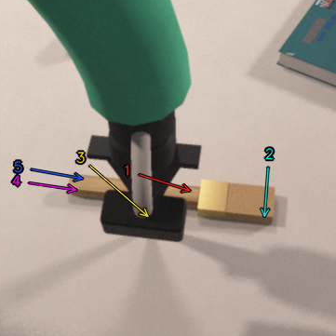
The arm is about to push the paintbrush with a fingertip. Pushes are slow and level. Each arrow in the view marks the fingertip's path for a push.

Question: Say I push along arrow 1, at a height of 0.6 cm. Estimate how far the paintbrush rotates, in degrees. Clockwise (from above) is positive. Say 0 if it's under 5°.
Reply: 0
